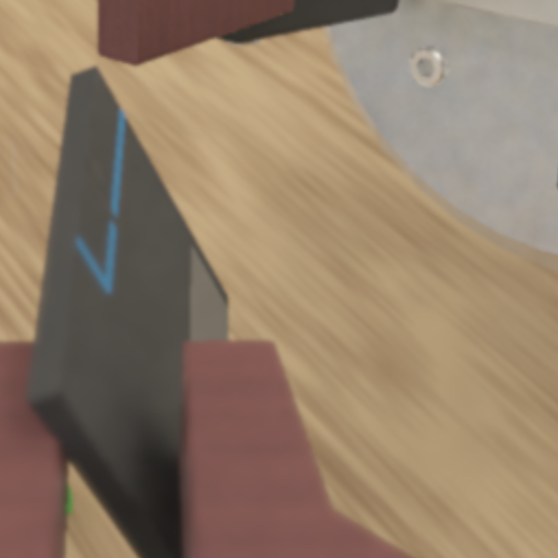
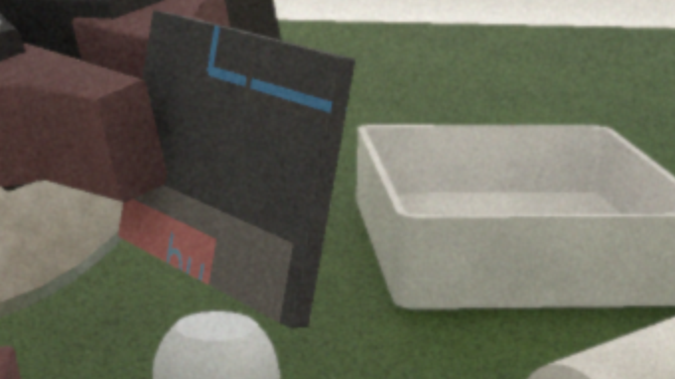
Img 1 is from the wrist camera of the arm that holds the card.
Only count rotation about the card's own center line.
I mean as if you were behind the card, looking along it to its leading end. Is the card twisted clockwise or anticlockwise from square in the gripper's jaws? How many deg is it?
25.2° anticlockwise

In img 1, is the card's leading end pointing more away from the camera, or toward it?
Away
